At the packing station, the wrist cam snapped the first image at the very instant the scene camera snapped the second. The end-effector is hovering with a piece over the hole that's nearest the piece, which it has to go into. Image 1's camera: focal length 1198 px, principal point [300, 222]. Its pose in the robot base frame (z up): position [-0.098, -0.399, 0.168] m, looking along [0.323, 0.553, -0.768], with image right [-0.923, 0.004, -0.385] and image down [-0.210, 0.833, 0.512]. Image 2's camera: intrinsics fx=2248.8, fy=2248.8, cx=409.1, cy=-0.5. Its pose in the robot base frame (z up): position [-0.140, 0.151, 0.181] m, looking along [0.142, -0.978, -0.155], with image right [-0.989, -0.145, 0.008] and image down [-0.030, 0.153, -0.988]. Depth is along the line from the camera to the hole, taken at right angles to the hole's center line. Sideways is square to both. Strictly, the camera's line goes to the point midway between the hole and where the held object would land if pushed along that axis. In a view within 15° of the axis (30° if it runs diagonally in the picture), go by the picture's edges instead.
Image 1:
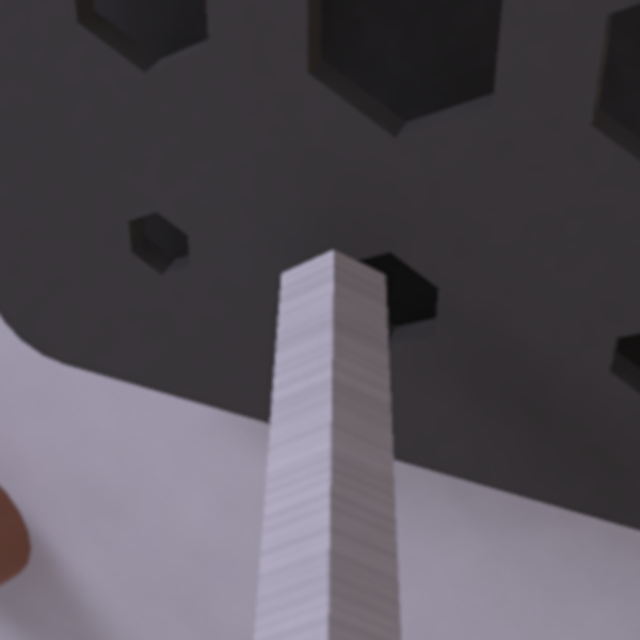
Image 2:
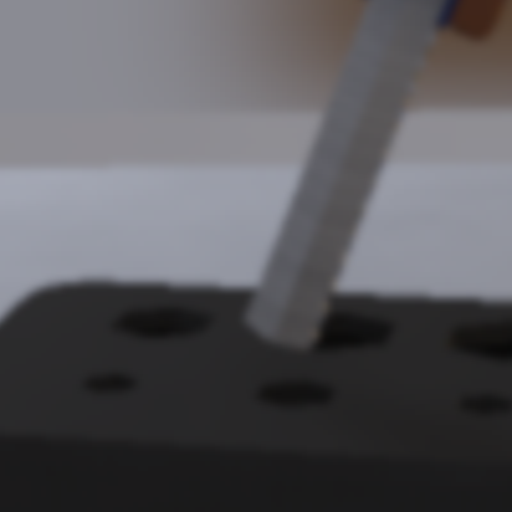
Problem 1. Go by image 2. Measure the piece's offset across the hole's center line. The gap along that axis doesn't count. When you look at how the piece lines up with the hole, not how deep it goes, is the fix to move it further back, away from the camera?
No

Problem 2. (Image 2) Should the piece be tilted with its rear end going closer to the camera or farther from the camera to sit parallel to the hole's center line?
farther

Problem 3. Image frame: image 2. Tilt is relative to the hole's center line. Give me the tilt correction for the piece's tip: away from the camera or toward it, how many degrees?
Toward the camera, 4.2°

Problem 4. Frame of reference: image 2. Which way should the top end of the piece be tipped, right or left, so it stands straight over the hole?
It should be tipped left.

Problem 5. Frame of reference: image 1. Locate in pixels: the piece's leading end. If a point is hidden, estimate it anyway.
[333, 293]

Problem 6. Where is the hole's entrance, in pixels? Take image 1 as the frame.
[388, 299]

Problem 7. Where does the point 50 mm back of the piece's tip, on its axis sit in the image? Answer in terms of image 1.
[328, 567]

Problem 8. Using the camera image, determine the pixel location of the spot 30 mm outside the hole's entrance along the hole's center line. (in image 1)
[314, 425]

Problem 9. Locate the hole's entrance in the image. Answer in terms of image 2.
[295, 393]

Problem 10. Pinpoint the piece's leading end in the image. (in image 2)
[278, 334]

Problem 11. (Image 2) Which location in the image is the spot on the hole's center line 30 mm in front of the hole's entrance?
[295, 252]

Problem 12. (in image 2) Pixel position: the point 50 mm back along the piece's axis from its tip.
[363, 118]

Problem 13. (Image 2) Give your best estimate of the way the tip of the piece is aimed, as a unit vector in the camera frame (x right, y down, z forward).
[-0.36, 0.91, 0.19]

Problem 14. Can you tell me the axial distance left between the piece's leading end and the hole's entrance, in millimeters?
10.3 mm

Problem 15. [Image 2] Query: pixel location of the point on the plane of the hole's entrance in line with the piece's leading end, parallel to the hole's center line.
[278, 381]

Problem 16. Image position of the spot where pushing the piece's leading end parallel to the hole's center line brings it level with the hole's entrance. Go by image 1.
[357, 255]

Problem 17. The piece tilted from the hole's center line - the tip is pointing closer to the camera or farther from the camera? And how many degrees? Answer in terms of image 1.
farther, 8.7°

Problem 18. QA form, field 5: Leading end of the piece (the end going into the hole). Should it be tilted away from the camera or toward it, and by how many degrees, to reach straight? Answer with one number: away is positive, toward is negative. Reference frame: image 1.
-8.7°
